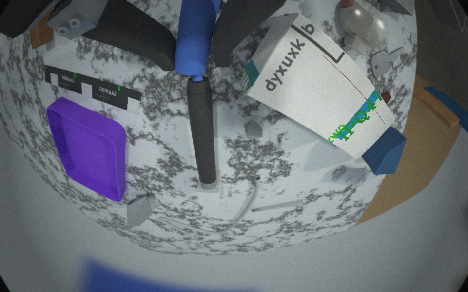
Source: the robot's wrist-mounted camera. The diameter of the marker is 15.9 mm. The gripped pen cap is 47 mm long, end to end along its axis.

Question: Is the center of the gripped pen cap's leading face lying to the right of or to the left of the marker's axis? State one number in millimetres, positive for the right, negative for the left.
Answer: -5
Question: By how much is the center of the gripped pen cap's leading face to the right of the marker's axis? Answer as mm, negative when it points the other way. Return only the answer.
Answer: -5
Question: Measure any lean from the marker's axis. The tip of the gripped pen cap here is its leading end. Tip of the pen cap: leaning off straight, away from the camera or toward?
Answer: Away
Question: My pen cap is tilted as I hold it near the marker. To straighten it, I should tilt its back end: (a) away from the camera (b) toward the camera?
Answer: a
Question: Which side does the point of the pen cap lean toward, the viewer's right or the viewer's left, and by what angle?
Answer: The viewer's left, 10°
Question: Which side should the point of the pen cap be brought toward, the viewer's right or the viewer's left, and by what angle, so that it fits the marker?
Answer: The viewer's right, 10°
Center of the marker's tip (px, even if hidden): (197, 72)
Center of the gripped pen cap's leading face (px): (190, 68)
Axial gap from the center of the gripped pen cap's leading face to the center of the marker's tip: 3 mm
